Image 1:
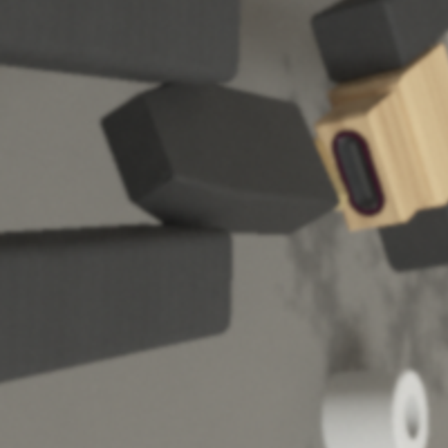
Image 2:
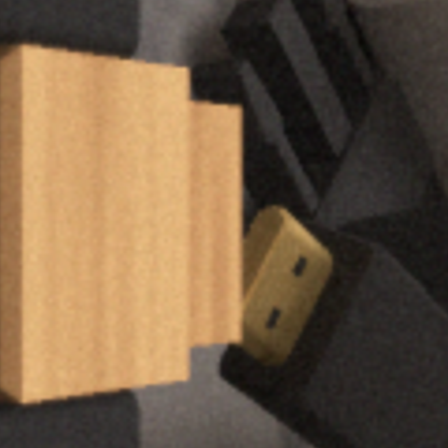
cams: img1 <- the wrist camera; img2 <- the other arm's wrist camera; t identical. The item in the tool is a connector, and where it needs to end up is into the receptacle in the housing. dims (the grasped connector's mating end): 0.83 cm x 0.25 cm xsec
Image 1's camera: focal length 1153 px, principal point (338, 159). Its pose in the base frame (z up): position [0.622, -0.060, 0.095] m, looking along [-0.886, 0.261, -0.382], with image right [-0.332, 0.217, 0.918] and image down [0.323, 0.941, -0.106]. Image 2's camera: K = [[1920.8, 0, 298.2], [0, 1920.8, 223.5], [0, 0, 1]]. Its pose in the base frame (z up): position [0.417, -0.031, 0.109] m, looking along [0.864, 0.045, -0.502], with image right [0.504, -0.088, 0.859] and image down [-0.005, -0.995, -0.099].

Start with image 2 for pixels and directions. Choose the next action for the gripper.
Swing the connector's tail end 23.9° up in the image, pivoting on its tip. Turn it 17.9° clockwise, as seen from its tail end. Shift the connector 2 mm up in the image. Then slide it straight in.

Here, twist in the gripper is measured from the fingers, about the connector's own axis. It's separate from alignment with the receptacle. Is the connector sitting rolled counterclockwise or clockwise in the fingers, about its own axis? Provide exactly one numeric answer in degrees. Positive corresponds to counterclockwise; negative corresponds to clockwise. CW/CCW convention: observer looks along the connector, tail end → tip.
30.0

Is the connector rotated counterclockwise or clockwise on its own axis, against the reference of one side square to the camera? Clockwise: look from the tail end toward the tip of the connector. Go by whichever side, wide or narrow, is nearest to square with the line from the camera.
clockwise
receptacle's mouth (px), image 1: (358, 173)
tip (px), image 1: (326, 173)
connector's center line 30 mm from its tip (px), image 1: (153, 150)
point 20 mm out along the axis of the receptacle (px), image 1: (282, 244)
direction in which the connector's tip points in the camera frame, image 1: [0.47, 0.08, 0.88]
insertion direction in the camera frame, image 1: [0.38, -0.33, 0.87]
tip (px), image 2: (246, 265)
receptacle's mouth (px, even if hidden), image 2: (188, 224)
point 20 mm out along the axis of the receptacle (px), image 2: (342, 224)
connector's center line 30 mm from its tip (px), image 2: (430, 425)
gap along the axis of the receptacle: 7 mm
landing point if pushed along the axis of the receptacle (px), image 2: (187, 267)
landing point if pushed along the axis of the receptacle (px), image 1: (351, 152)
